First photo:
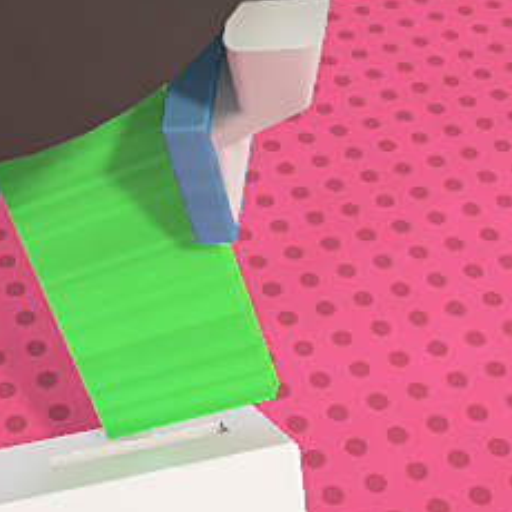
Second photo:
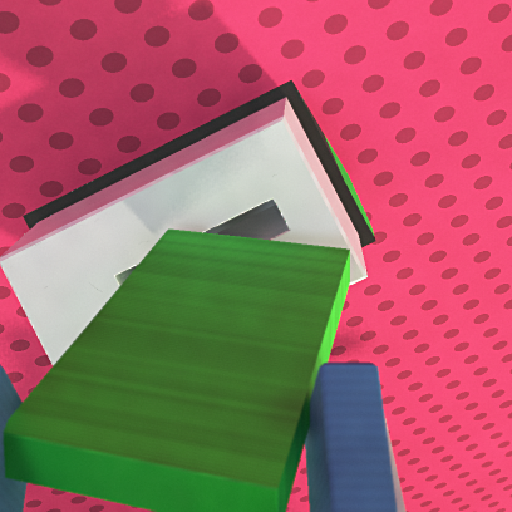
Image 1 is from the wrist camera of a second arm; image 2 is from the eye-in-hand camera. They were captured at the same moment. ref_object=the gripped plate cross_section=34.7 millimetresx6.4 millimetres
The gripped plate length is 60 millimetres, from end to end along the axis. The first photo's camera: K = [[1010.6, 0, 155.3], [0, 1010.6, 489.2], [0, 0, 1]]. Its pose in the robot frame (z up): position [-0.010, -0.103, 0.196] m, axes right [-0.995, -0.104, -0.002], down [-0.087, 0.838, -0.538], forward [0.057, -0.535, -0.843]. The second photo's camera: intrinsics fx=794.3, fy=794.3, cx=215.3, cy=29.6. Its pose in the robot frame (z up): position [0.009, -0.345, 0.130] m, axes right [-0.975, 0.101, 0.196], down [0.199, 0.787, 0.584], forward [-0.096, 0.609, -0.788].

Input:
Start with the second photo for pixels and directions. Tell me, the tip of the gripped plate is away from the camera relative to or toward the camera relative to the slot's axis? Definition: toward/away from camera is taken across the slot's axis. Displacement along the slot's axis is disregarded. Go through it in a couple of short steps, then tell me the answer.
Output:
The second photo: tip at x=256, y=254, slot at x=200, y=253
The first photo: tip at x=192, y=412, slot at x=139, y=444
Let g be the gap along the axis, d the offset away from the second photo's camera, and s the offset to the right in the second photo
s ≈ 10.3 mm
In the second photo it looks -3.6 mm out along the axis: 0.35 g + 0.93 d - 0.09 s = -3.6
In the first photo it looks 4.3 mm out along the axis: 0.95 g - 0.25 d - 0.18 s = 4.3
Solving: g = 5.2 mm, d = -4.8 mm
Answer: Toward
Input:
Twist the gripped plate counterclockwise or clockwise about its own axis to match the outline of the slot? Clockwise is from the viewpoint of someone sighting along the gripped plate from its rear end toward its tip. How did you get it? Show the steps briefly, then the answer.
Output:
Across its tip, its midline runs from x=169, y=243 to x=350, y=265
Matched to the slot, that would run from x=180, y=284 to x=339, y=221
So it's rolled about 28° clockwise
Answer: Counterclockwise
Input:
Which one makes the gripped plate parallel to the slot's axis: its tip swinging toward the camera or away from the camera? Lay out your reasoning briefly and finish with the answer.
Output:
If it were straight, the gripped plate would be seen about 19° from end-on
It's seen about 30° from end-on
Its rear end leans 30 - 19 = 11° away from the camera, so its tip points toward the camera
Answer: Away
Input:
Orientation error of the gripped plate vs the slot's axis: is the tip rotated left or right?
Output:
Right
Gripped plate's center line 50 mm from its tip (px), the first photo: x=92, y=162
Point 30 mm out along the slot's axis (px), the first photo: x=114, y=293
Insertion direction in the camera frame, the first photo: [0.15, 0.92, 0.35]
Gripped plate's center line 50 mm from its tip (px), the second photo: x=161, y=428
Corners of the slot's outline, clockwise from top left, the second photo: x=114, y=275, x=273, y=198, x=289, y=230, x=130, y=306
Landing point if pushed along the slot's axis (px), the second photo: x=258, y=245
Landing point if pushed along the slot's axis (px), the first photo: x=196, y=437
